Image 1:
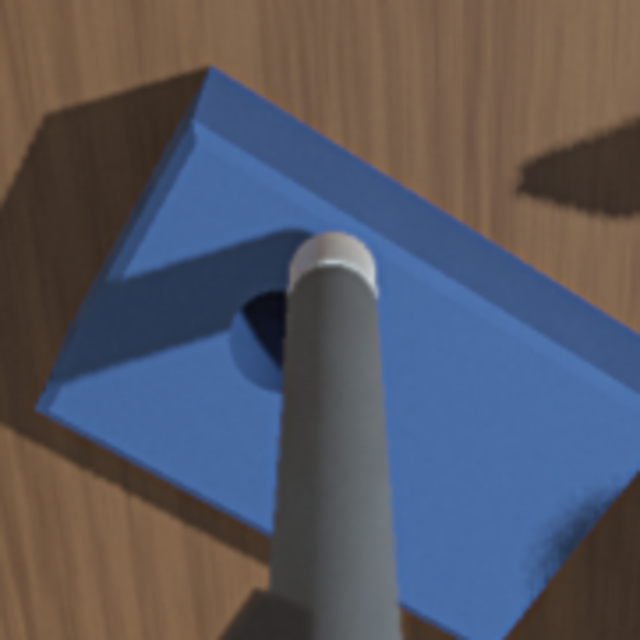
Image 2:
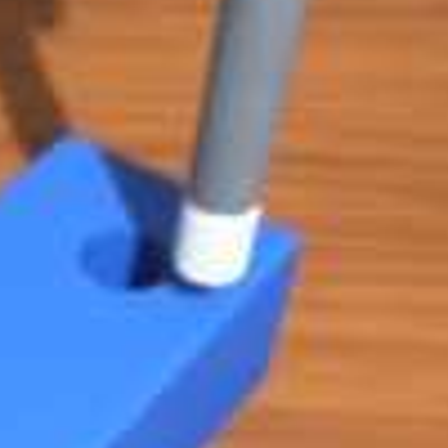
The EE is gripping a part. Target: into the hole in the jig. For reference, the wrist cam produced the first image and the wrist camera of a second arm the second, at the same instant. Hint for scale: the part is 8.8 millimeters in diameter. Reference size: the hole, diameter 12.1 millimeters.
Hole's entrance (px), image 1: [283, 342]
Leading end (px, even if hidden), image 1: [332, 271]
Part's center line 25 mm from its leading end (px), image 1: [332, 358]
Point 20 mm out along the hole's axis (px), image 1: [276, 414]
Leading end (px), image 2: [207, 266]
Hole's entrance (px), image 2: [126, 260]
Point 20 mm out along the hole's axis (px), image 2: [144, 133]
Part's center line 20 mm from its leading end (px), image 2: [235, 134]
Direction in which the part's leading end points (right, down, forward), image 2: [0.00, 0.70, 0.71]
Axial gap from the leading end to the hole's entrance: 4.8 mm
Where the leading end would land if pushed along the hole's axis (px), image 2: [201, 294]
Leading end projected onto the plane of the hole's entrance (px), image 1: [332, 256]

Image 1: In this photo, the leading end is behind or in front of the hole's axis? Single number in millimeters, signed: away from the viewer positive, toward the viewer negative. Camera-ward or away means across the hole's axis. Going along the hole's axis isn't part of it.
-10.0

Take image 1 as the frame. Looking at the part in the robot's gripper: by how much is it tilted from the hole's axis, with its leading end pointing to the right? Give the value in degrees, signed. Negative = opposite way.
0
